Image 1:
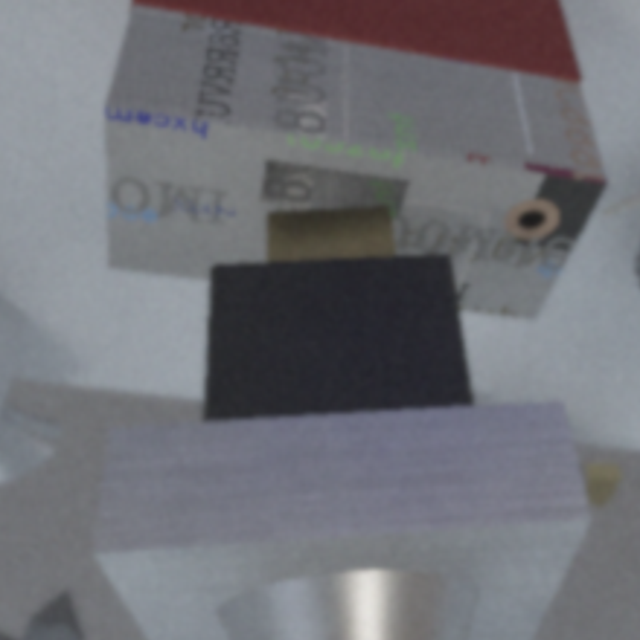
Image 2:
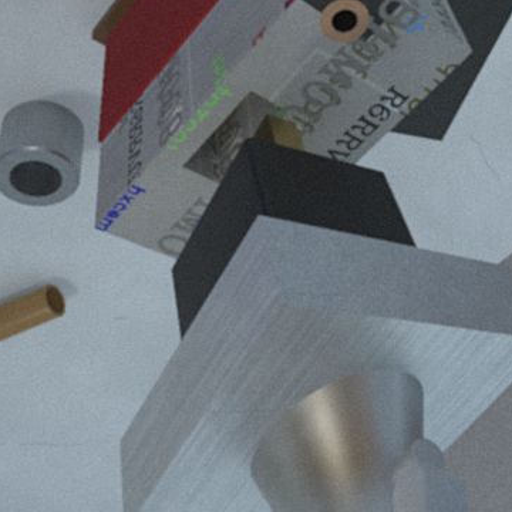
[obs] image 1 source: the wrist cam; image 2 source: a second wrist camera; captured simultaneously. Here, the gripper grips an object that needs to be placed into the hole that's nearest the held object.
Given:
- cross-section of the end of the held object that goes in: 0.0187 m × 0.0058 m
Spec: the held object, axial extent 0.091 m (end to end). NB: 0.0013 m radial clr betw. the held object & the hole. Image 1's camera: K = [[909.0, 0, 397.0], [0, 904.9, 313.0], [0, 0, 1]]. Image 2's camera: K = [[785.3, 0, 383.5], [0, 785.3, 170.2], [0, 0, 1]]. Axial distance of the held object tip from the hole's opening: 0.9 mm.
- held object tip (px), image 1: [329, 220]
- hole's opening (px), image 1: [334, 191]
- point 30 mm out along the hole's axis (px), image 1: [332, 349]
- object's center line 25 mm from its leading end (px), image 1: [336, 356]
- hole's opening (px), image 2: [234, 139]
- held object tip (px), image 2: [258, 153]
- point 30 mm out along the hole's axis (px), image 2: [248, 262]
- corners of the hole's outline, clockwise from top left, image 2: [250, 90], [288, 111], [219, 184], [181, 166]
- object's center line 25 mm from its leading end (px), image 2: [285, 250]
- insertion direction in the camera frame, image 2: [-0.21, -0.67, 0.71]
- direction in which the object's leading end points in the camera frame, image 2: [-0.29, -0.66, 0.70]
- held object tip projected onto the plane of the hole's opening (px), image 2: [258, 150]
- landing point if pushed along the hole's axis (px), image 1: [329, 216]

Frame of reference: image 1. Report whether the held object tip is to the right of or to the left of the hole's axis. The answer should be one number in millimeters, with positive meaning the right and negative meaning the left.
-0.7

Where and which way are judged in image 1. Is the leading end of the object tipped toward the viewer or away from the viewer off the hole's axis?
toward

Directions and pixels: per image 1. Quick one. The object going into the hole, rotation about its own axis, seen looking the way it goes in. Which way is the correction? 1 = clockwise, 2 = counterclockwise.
1

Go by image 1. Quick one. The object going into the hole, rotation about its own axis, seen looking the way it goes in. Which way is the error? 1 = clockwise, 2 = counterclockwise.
2

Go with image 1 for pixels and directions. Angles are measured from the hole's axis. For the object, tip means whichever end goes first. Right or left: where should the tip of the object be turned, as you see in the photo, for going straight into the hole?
right

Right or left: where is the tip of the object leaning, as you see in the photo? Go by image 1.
left

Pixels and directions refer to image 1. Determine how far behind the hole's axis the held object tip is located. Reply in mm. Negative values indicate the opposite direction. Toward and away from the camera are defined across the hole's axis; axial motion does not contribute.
5.3
